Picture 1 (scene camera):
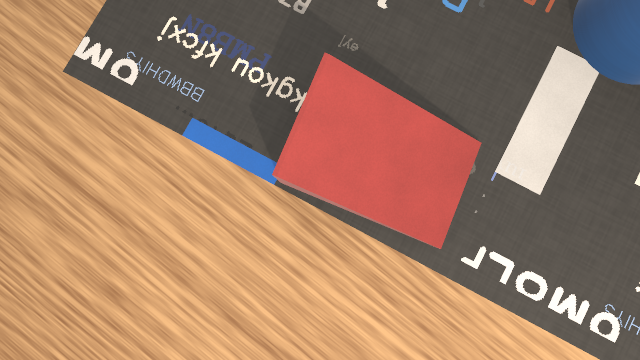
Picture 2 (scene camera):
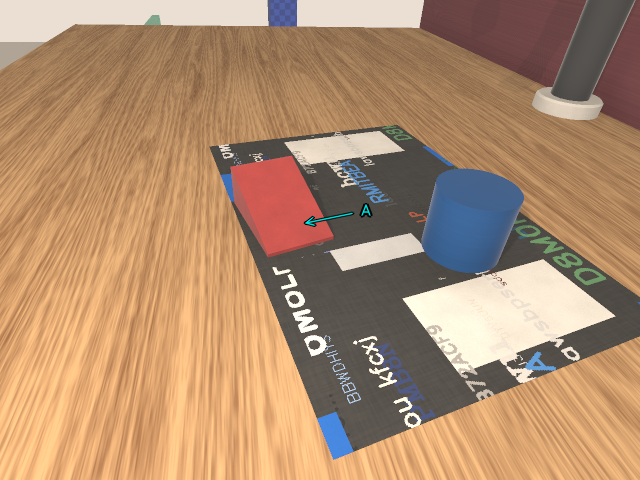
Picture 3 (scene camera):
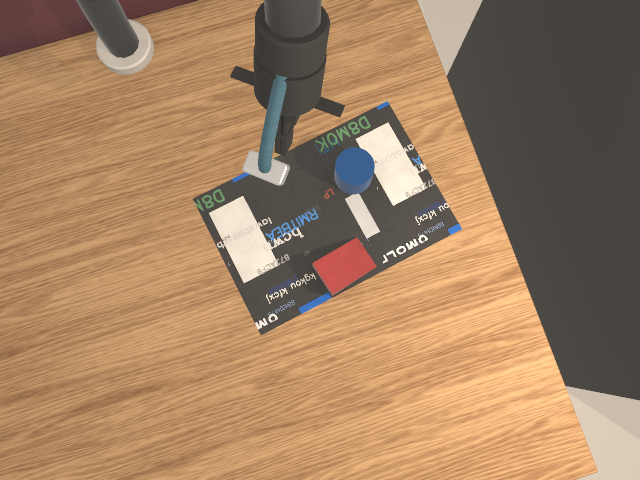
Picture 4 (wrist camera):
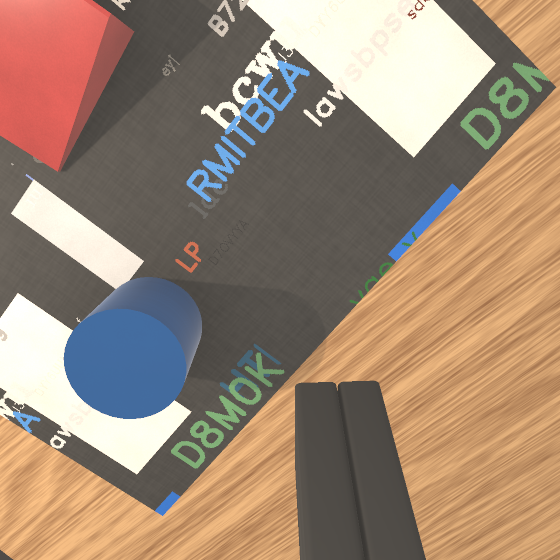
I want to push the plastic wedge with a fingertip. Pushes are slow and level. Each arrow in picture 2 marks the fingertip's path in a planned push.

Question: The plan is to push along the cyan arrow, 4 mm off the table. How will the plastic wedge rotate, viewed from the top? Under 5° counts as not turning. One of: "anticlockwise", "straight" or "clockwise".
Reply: clockwise
